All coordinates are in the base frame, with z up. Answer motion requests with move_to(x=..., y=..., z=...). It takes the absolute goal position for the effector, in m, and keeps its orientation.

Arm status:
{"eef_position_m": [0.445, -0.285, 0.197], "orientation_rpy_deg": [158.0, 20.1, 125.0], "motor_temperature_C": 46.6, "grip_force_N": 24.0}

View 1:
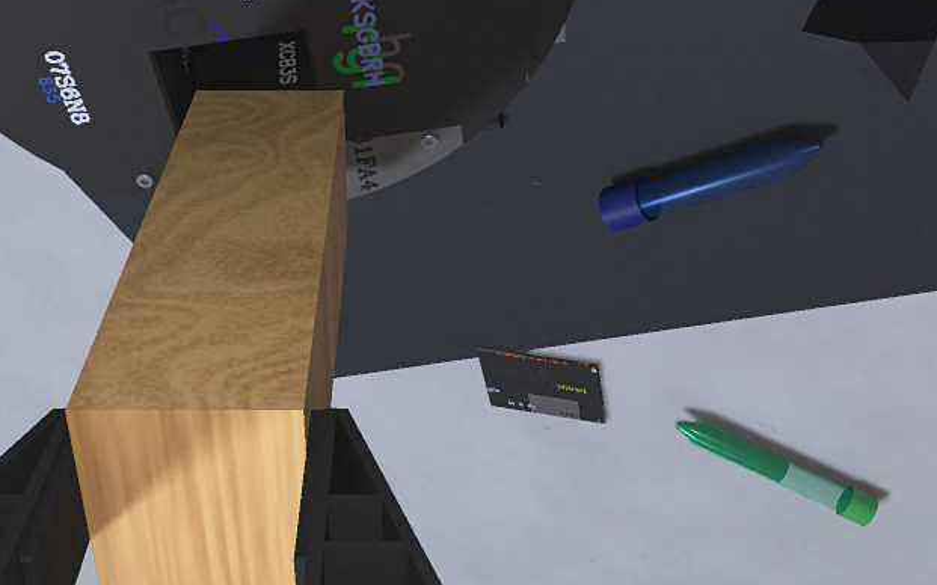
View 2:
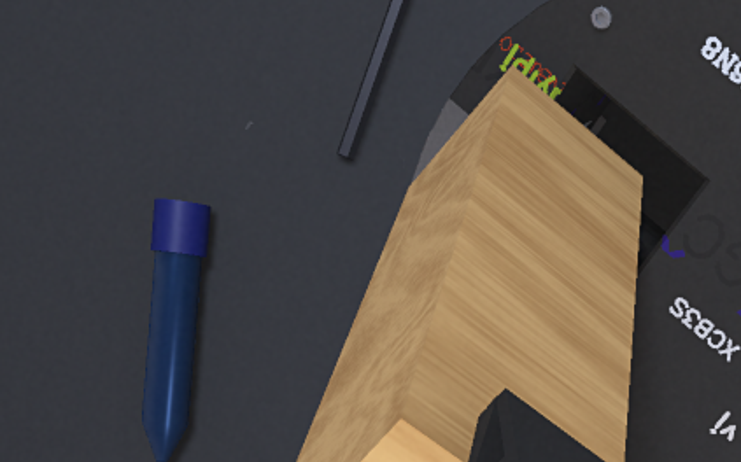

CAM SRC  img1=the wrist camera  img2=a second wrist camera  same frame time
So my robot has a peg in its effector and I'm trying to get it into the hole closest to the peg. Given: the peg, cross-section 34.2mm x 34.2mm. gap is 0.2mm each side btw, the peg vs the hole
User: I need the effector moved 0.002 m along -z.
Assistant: move_to(x=0.445, y=-0.285, z=0.195)
